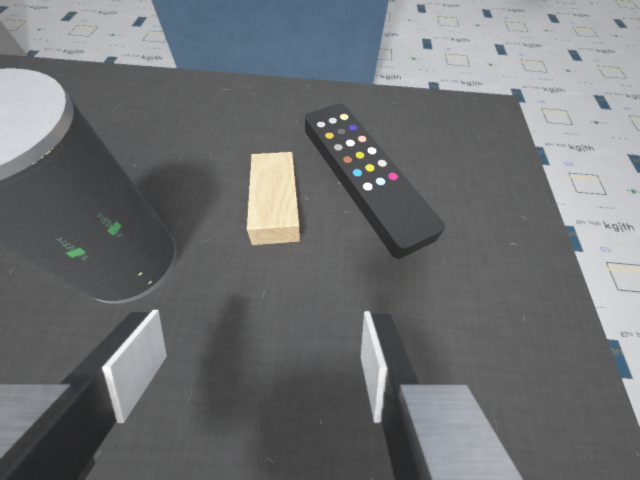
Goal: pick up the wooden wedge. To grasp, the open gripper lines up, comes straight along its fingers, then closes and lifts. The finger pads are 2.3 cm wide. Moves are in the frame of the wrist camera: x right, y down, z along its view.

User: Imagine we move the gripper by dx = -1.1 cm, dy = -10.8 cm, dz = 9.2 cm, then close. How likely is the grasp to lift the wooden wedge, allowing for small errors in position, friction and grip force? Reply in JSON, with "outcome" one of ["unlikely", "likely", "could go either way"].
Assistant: {"outcome": "unlikely"}
